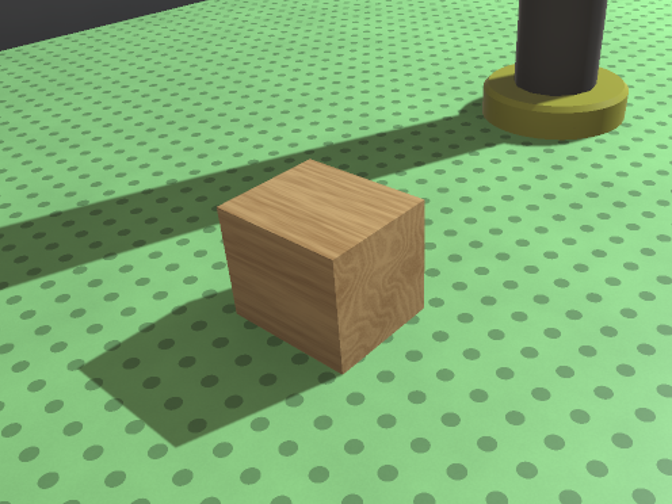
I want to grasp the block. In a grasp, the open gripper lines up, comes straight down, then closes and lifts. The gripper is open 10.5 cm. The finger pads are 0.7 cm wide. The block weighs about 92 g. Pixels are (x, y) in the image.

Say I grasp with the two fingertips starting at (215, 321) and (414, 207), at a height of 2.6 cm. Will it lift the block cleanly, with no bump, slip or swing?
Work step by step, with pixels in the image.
Way in: clear.
The fingers overlap it by 2.5 cm from their tips.
Width at the pads: 5.0 cm
Once gripped, the pads press on it about 5° from head-on.
Weight: about 92 g
Center of mass: (325, 259), 0.1 cm horizontally from the middle of where it's gripped
The pads can hold that.
Answer: Yes.
